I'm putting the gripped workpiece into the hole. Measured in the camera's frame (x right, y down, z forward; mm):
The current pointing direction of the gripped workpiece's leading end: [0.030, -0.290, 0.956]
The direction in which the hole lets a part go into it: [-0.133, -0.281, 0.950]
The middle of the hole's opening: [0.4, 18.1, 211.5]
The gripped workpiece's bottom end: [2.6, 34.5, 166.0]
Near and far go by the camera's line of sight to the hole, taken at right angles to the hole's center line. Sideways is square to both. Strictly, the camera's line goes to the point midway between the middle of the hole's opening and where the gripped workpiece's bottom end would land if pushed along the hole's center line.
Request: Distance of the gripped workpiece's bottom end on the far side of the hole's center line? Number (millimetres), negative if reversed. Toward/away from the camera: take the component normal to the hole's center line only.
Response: 1

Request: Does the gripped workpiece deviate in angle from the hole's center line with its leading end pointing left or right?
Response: Right

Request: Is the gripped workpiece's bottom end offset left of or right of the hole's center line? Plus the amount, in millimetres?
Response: Left, 5 mm
